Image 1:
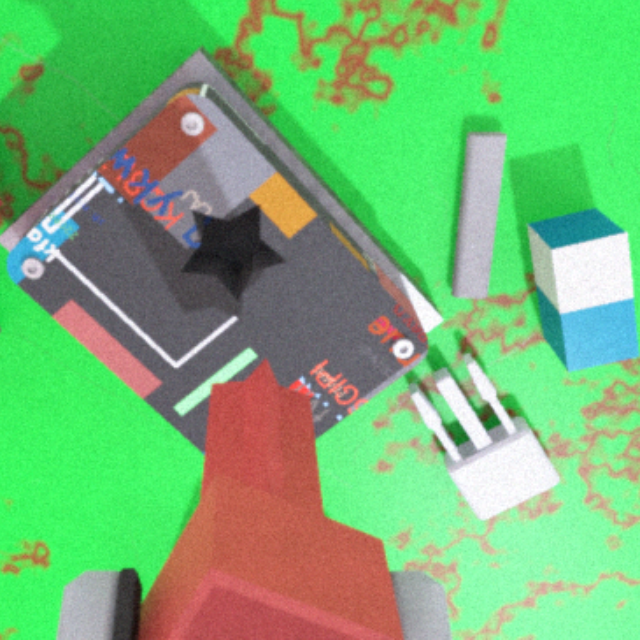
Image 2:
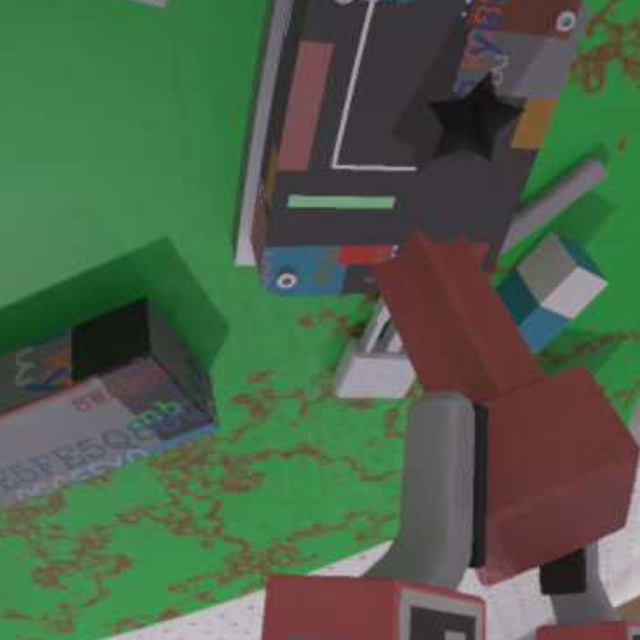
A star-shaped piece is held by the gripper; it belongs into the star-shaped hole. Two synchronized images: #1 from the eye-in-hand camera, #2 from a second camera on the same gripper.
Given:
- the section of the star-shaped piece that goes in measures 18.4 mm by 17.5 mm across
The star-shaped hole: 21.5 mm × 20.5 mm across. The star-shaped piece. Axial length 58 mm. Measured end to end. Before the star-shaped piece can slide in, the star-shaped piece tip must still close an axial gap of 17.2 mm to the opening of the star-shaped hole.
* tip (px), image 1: x=258, y=402
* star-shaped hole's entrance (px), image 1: x=231, y=250
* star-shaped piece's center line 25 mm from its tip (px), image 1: x=259, y=494
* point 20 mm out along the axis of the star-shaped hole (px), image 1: x=228, y=295
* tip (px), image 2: x=420, y=264
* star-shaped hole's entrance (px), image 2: x=473, y=121
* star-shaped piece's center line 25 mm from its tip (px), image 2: x=470, y=364
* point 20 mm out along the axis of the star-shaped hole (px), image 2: x=515, y=181
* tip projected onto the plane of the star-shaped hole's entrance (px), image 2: x=393, y=207
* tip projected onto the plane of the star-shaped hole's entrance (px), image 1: x=258, y=355
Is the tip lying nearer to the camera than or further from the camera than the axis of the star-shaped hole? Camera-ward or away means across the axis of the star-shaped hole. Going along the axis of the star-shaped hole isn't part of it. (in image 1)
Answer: further
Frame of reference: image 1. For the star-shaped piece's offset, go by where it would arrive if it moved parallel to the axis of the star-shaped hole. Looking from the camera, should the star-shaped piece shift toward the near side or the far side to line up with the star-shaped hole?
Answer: Near side
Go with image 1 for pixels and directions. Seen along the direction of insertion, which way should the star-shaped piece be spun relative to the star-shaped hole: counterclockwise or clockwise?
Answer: It should be spun clockwise.
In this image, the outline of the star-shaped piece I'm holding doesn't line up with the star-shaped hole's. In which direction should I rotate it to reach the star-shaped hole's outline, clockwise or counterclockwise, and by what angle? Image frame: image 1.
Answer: Clockwise, 22°.
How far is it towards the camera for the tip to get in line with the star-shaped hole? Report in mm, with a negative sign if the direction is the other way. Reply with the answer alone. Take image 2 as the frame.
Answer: +9
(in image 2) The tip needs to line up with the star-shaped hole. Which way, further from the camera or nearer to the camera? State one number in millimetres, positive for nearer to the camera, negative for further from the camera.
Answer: +9
